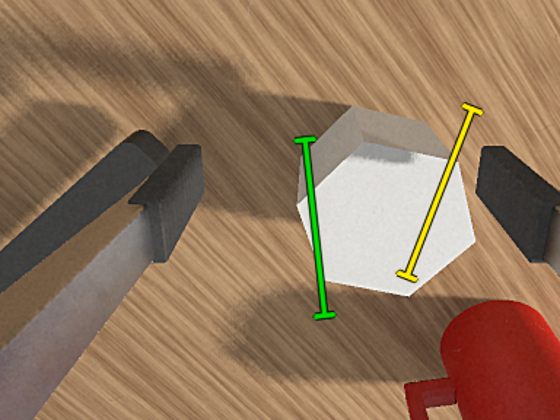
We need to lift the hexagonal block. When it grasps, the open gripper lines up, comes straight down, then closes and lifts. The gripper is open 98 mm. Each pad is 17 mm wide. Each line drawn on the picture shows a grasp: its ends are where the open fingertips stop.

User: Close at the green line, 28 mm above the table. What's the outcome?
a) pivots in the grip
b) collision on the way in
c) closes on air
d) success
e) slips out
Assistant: e
